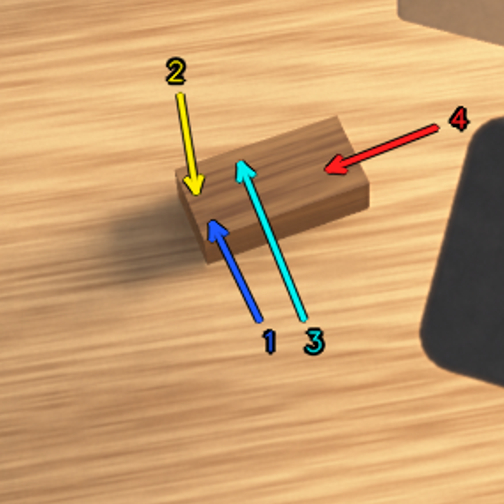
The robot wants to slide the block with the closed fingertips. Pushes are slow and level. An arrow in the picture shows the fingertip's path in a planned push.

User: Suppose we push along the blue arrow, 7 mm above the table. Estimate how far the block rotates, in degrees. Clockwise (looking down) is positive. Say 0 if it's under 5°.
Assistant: 27
